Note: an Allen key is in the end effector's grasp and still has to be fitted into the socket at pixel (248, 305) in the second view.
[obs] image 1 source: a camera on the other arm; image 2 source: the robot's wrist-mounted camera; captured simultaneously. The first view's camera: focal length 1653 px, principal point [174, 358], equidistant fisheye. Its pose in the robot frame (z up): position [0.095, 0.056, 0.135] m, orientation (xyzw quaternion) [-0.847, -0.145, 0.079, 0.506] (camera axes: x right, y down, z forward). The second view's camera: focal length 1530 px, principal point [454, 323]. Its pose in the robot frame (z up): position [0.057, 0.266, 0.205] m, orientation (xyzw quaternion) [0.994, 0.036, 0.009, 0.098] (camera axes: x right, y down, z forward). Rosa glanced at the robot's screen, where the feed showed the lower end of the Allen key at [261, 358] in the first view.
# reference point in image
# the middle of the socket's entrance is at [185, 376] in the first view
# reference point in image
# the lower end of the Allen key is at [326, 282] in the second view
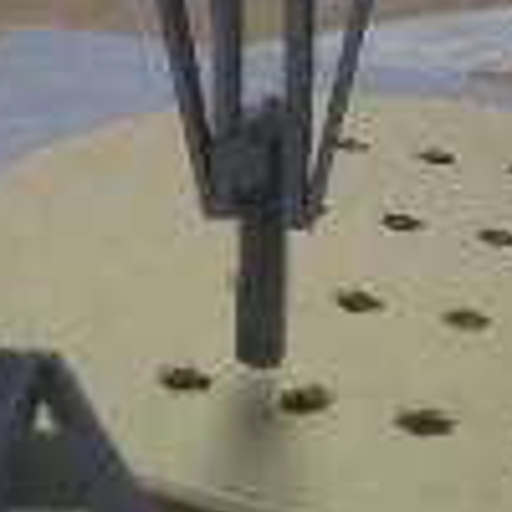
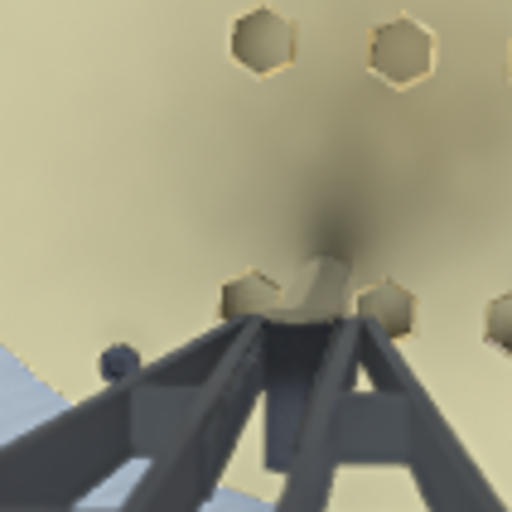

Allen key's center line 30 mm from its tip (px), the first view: [264, 141]
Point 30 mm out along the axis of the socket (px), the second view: [210, 363]
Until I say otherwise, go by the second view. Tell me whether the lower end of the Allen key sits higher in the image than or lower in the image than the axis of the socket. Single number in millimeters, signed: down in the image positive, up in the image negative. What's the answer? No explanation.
-3
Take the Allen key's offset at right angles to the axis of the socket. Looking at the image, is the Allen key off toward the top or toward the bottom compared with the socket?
It's off toward the top of the image.
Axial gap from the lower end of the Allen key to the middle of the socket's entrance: 2 mm
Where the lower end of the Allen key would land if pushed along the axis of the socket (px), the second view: [327, 278]
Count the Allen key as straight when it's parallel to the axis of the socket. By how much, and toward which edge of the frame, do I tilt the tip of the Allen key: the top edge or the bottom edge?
1.8° toward the bottom edge
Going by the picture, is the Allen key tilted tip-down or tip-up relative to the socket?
tip-up
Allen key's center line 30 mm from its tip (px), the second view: [298, 346]
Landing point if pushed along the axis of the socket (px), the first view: [260, 374]
